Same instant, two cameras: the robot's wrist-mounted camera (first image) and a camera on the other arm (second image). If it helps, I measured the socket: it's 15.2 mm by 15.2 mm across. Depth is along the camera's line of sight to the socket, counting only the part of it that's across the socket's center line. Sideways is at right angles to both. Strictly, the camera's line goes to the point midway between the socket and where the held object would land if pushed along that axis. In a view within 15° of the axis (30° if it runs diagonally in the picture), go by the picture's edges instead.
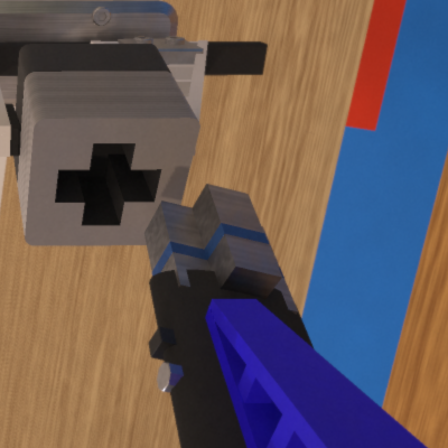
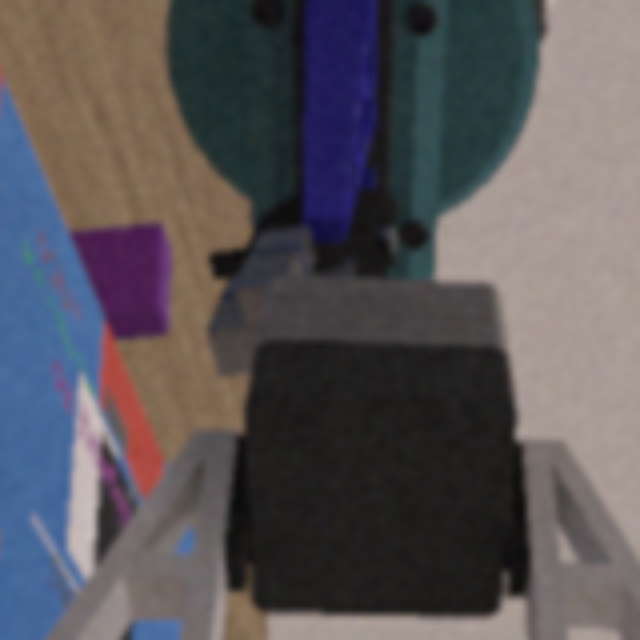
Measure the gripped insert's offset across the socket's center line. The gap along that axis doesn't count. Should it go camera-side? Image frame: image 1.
Yes.
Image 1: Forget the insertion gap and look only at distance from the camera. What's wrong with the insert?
Too far from the camera.
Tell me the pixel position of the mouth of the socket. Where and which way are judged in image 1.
(107, 186)
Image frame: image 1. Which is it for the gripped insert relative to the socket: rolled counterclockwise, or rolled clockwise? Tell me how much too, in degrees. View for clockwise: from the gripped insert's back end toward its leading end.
Clockwise, 13°
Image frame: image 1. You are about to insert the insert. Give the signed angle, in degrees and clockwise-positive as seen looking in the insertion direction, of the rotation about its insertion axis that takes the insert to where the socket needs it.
-13°
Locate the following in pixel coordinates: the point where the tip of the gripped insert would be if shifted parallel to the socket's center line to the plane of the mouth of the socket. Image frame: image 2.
(270, 384)
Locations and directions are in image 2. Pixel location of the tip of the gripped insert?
(276, 346)
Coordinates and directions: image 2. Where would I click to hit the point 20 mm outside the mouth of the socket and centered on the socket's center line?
(384, 304)
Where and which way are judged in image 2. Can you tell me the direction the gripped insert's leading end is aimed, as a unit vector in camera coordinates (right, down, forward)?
[-0.06, 0.52, -0.85]
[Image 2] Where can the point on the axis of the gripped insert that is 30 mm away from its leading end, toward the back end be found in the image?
(316, 246)
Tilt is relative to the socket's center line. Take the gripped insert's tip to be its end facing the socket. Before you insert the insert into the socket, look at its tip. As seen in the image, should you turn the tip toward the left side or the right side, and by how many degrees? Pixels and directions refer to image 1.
The left side, 5 degrees
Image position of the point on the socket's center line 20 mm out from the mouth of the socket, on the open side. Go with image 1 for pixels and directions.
(136, 279)
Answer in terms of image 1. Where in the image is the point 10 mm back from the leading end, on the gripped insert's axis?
(217, 277)
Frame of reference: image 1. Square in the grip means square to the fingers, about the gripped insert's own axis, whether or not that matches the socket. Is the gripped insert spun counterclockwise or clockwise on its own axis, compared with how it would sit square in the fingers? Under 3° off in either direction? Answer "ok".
Clockwise
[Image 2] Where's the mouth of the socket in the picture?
(382, 384)
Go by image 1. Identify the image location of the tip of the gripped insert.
(201, 226)
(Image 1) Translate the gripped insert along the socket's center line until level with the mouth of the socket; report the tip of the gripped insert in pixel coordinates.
(184, 188)
